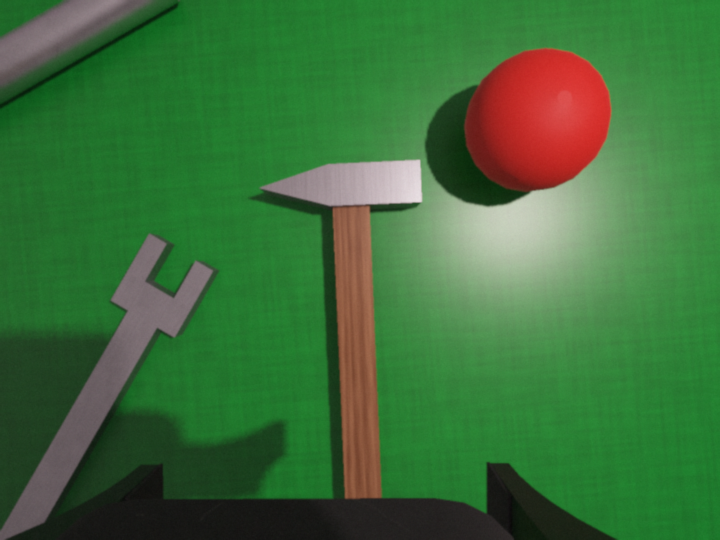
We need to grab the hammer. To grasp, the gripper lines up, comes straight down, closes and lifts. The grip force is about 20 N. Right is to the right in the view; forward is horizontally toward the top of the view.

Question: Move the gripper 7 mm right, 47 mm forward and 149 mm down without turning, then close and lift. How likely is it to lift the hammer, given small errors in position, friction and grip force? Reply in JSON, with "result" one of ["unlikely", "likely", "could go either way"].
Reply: {"result": "likely"}

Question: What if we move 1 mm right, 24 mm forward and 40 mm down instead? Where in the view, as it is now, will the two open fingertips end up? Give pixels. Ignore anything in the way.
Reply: (218, 364) and (456, 362)

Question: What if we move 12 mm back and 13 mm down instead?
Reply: (184, 516) and (473, 515)

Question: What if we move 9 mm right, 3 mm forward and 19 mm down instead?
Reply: (224, 452) and (498, 451)

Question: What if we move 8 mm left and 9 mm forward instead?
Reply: (133, 458) and (455, 456)

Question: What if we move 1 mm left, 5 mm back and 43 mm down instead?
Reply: (216, 447) and (449, 446)
